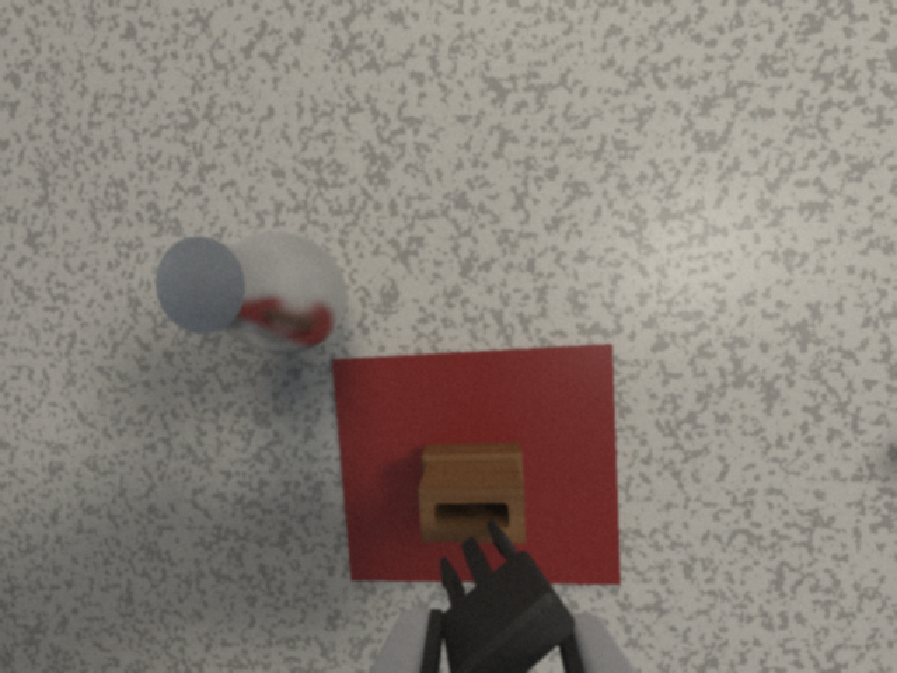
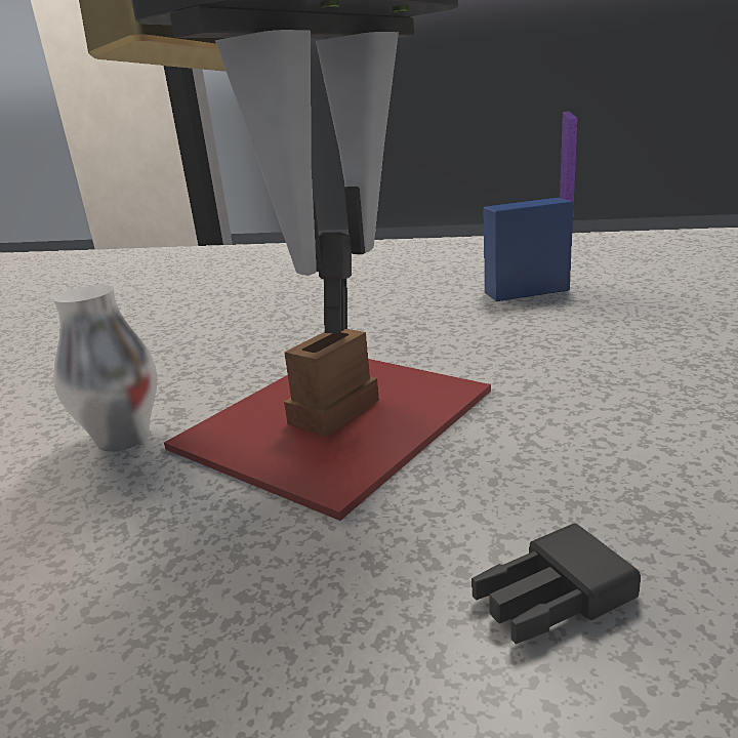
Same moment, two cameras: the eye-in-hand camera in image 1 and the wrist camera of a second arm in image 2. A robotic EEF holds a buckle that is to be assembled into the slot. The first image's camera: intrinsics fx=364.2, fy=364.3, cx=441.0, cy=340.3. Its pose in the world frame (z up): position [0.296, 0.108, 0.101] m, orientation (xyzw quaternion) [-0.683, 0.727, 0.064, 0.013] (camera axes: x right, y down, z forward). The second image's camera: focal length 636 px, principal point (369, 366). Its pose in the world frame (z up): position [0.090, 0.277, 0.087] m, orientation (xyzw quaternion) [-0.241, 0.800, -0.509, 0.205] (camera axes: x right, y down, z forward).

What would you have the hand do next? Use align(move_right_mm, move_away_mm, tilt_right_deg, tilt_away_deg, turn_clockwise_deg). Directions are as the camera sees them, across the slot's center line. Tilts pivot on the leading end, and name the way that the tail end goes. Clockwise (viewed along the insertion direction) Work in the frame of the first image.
align(-0.4, -5.8, -14, 7, 31)
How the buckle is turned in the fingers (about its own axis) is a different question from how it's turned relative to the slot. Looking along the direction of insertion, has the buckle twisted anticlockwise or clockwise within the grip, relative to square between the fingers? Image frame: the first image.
anticlockwise
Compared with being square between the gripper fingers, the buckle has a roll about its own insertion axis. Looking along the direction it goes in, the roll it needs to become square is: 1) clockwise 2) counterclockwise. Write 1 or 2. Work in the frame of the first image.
1
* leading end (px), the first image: (471, 548)
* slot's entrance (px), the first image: (471, 515)
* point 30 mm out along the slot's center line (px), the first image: (468, 599)
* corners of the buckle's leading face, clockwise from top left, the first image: (439, 560), (491, 518), (503, 535), (451, 578)
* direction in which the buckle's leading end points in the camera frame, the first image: [-0.14, 0.03, 0.99]
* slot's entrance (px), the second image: (326, 341)
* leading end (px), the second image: (336, 330)
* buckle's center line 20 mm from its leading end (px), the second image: (335, 275)
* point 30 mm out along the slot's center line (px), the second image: (316, 263)
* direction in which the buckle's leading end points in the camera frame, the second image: [0.00, 0.99, 0.15]
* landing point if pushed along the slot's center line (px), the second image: (337, 344)
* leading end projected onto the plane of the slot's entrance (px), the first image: (472, 535)
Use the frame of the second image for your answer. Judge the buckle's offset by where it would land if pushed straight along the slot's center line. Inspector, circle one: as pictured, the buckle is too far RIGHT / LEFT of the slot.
Right
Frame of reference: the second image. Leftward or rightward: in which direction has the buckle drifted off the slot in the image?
Rightward
